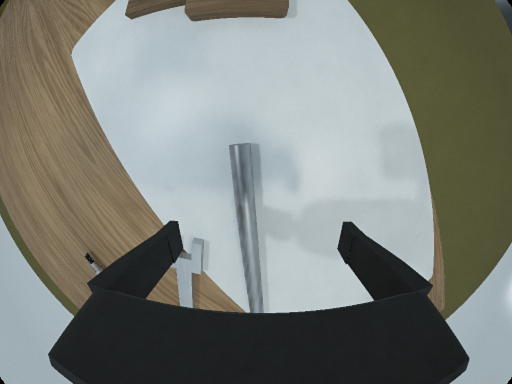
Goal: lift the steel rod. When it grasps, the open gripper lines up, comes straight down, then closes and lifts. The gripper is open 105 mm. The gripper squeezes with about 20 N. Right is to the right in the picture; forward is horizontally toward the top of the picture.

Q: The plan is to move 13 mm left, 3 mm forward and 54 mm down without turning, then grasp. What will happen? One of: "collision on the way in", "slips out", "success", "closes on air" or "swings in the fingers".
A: slips out
